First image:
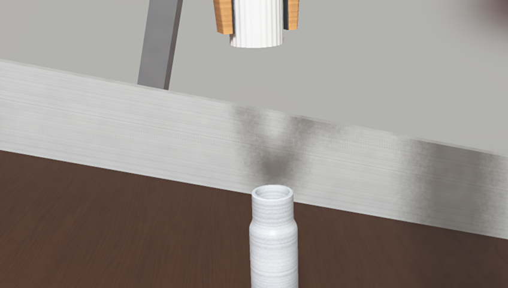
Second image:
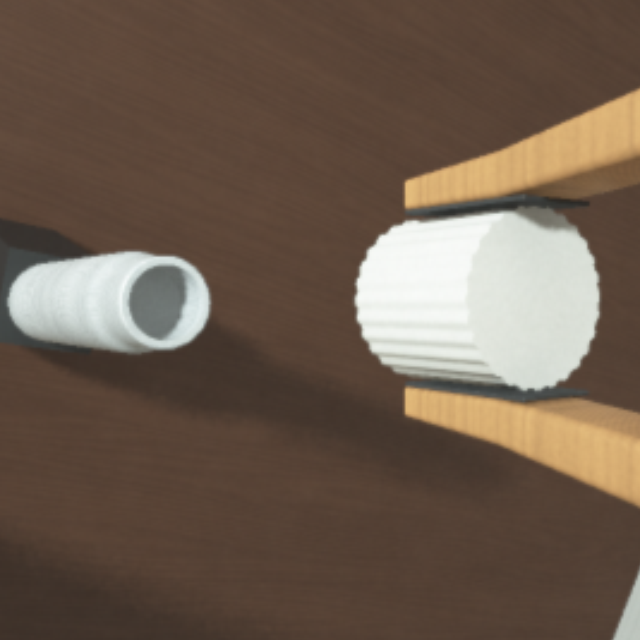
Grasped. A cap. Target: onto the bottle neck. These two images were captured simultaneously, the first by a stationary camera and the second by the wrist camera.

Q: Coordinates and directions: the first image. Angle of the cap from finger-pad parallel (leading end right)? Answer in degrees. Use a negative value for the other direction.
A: 0

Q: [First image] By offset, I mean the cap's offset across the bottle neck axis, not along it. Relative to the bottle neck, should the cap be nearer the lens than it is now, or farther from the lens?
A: Nearer
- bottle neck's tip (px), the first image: (272, 191)
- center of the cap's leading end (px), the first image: (256, 43)
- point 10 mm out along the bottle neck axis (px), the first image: (271, 175)
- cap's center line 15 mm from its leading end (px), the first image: (255, 15)
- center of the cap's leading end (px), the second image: (422, 299)
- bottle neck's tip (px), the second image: (166, 302)
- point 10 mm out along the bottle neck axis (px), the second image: (182, 302)
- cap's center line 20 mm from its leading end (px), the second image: (492, 298)
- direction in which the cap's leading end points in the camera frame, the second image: [-0.59, -0.01, 0.81]
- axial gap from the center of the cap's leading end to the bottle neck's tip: 80.5 mm
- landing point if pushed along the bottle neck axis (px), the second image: (235, 299)
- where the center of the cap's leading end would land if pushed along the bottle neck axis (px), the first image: (260, 181)

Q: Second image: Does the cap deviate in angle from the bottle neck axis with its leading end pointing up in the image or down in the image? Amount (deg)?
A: 0 deg

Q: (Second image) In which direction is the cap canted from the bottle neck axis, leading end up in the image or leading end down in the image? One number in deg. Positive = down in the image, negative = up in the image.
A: 0
